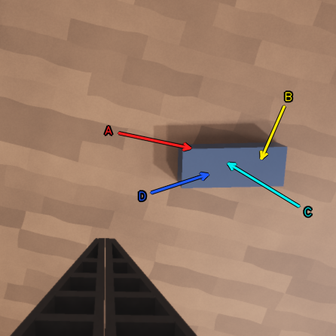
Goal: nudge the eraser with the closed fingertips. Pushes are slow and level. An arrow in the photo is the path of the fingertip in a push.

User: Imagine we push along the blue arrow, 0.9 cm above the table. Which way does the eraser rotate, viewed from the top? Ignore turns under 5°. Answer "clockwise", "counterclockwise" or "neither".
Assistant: neither
